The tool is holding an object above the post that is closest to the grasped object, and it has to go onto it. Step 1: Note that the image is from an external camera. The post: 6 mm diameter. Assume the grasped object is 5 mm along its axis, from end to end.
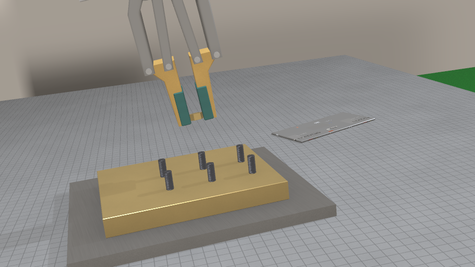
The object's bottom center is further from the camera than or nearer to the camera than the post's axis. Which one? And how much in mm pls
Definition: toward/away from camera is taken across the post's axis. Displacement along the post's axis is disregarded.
Can't tell exactly from this view: somewhere between 7 mm nearer and 5 mm further. A closer look or another angle would help.
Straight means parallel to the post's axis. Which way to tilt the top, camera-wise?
Toward the camera.
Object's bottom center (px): (197, 119)
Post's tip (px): (201, 152)
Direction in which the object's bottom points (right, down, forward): [0.20, 0.97, 0.13]
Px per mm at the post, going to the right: 1.2
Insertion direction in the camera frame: [0.10, 0.96, 0.26]
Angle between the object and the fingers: 11 deg
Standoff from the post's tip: 27 mm
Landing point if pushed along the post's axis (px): (201, 151)
